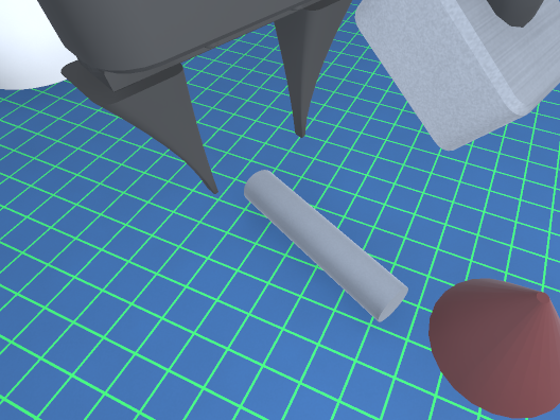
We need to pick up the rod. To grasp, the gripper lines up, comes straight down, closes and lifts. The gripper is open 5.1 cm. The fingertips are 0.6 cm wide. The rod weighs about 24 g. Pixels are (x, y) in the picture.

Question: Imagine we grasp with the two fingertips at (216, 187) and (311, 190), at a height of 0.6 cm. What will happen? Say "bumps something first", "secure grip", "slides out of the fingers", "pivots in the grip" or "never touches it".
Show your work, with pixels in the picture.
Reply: Way in: clear.
The fingers overlap it by 1.3 cm from their tips.
They meet a corner or a slope.
That's too steep for friction to hold.
Answer: slides out of the fingers
